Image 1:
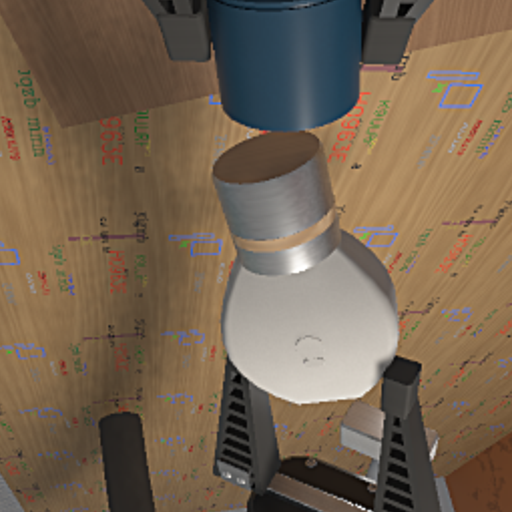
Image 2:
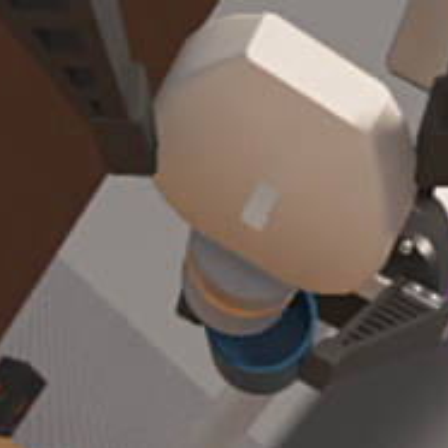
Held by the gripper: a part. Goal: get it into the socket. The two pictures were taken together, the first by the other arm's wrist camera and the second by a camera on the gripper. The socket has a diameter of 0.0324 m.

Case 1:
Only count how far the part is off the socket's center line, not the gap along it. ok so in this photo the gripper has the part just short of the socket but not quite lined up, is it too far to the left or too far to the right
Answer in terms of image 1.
too far to the left
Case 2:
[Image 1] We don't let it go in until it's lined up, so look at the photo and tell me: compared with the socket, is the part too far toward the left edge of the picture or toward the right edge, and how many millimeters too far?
Toward the left edge, 8 mm
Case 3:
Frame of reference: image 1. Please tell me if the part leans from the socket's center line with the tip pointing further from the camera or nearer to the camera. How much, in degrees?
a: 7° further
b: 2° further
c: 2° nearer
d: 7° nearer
a
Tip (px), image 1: (265, 155)
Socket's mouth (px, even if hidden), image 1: (290, 95)
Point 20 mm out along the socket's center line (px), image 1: (294, 166)
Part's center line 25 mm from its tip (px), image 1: (286, 234)
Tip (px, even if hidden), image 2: (235, 282)
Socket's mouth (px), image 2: (259, 316)
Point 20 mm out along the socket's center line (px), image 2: (258, 291)
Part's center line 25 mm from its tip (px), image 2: (251, 244)
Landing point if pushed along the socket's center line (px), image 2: (238, 303)
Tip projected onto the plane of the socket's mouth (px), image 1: (260, 97)
